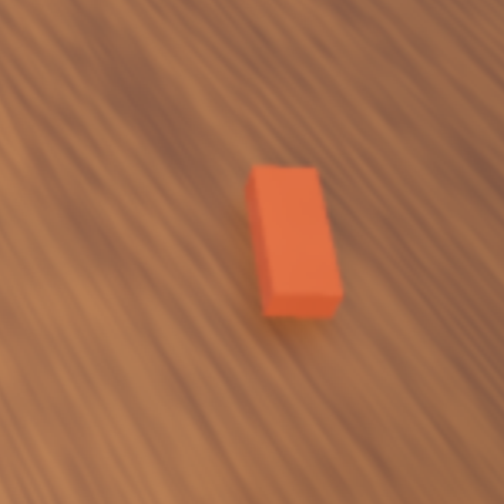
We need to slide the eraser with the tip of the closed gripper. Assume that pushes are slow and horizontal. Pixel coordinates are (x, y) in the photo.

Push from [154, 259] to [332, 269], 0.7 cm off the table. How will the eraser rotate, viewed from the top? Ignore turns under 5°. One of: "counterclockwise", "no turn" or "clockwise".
counterclockwise
